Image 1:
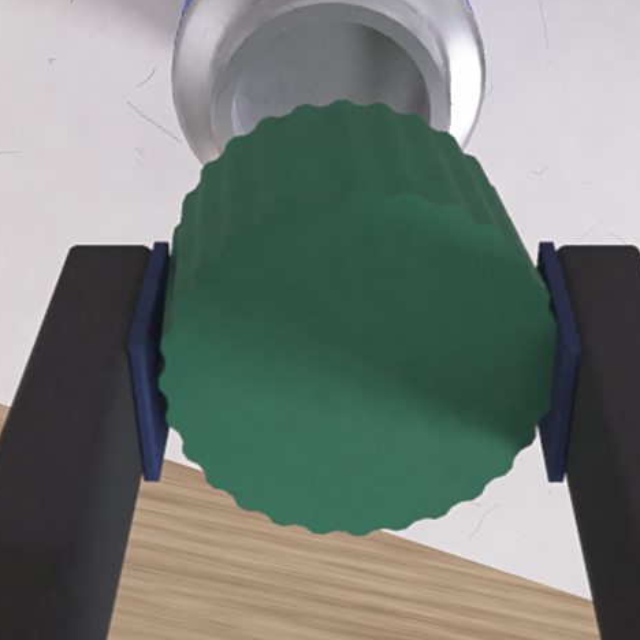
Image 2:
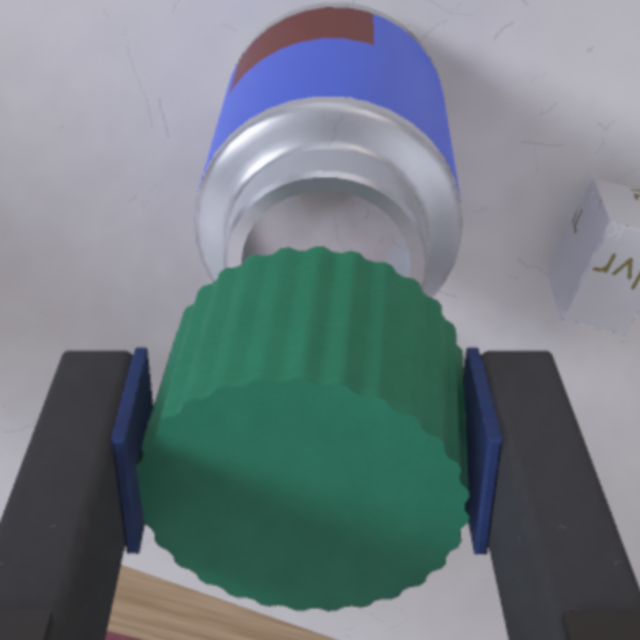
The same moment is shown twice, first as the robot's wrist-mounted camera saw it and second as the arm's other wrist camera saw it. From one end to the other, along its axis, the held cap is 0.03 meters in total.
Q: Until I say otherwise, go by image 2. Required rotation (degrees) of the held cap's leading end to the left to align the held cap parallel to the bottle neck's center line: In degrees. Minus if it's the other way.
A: 2
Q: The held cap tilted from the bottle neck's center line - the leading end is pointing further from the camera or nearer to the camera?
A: Nearer
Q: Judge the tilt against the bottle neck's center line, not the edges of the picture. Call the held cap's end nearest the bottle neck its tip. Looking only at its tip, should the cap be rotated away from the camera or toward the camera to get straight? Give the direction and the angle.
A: Away from the camera, 3°
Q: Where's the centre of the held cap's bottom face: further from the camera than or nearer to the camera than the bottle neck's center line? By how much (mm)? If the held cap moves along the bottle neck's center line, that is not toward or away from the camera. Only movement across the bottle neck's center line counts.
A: 4.7 mm nearer
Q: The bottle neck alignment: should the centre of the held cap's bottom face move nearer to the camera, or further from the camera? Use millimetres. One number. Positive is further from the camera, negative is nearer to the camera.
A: 4.7
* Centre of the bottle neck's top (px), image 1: [331, 117]
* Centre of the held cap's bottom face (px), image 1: [341, 261]
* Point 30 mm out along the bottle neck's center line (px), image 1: [337, 199]
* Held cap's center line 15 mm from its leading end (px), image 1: [350, 313]
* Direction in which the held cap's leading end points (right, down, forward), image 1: [-0.08, -0.46, 0.88]
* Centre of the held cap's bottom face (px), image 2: [317, 369]
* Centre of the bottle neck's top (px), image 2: [325, 267]
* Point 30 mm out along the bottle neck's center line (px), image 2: [319, 358]
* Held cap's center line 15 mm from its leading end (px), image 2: [308, 433]
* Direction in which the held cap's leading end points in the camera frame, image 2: [0.10, -0.65, 0.75]
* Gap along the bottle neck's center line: 39.7 mm
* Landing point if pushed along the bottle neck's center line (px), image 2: [324, 246]
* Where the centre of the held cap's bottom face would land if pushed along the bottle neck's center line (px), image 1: [332, 144]
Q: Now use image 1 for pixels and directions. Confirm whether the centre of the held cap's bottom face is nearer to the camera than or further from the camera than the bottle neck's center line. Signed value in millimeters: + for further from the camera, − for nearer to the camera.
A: 4.8
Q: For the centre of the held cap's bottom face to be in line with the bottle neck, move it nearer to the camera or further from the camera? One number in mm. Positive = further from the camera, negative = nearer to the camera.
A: -4.8
